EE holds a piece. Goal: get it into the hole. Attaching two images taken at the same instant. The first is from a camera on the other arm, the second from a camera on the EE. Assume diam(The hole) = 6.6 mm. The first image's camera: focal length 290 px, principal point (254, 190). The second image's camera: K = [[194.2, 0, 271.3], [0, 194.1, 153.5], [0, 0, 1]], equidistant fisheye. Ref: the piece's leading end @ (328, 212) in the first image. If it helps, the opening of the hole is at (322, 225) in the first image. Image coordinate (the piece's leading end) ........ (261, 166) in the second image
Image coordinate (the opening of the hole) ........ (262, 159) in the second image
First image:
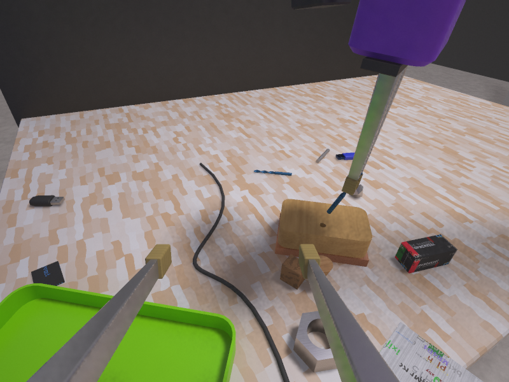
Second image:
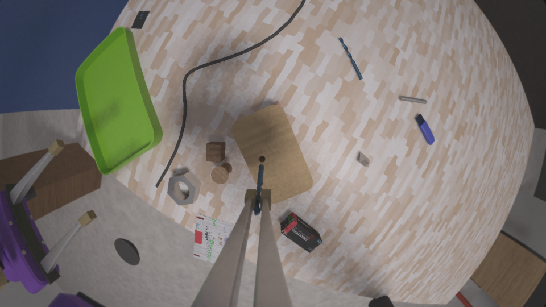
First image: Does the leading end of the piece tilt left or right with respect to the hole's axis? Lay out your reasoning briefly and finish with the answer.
Leading end at (328, 212)
30 mm back along its center line: (343, 193)
If it were straight, that would be at (334, 189)
The difference has a component of 10.4 px right
At about 1.06 px/mm, that's 10.4 / 1.06 = 9.8 mm
Its rear end leans asin(9.8 / 30) = 19° that way, so its leading end points left
Answer: left

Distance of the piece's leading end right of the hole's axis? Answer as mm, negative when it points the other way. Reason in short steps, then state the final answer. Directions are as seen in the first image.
Leading end at (328, 212), hole at (322, 225)
Gap along the axis ≈ 18.8 mm
Pushed straight in, it lands at (325, 225)
Its miss has a component of 2.6 px right
Scale that way ≈ 0.95 px/mm
Offset = 2.6 / 0.95 = 2.7 mm
Answer: 2.7

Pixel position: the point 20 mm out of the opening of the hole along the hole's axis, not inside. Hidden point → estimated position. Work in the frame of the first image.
(326, 210)

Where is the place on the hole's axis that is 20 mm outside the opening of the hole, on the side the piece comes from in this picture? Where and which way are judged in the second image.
(260, 163)

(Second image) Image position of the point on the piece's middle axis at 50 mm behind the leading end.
(258, 203)

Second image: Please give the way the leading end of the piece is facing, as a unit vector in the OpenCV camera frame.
[0.01, -0.50, 0.87]

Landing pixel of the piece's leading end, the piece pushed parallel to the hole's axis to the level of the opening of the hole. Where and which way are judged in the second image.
(262, 161)
